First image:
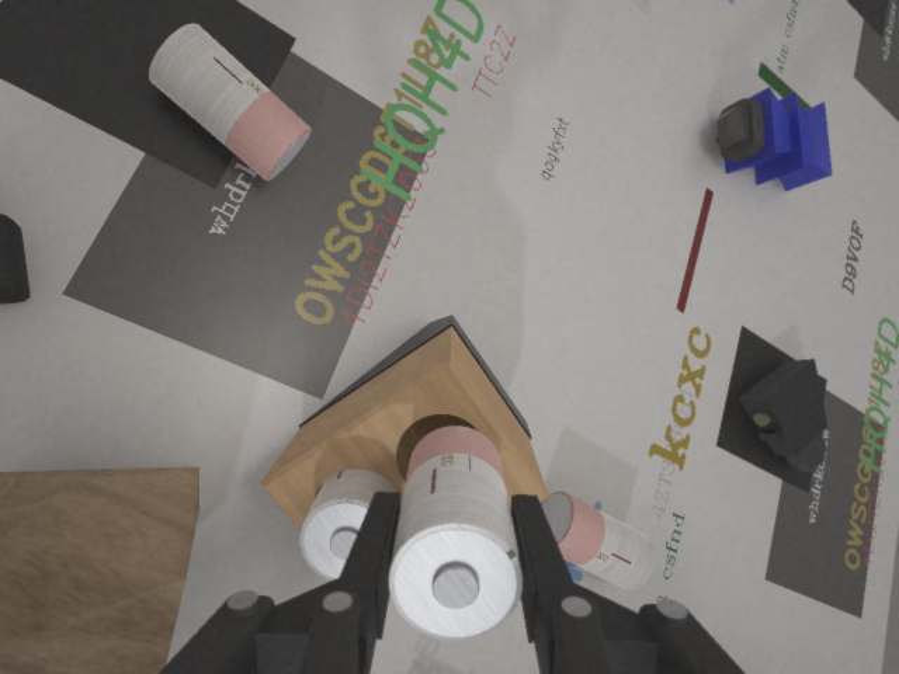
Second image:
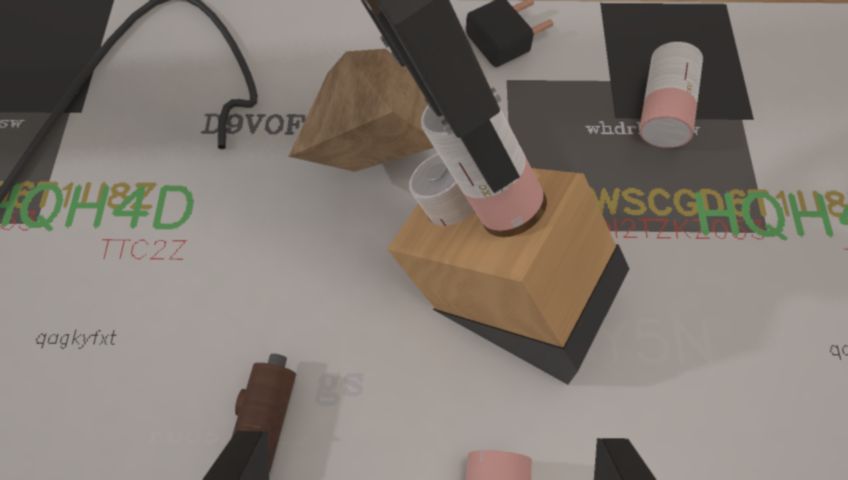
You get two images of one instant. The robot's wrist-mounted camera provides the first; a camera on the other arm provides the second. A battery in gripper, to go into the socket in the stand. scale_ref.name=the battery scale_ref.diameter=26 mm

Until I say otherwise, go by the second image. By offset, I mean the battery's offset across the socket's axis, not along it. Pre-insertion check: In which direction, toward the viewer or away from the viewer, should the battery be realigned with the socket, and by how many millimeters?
Away from the viewer, 4.0 mm
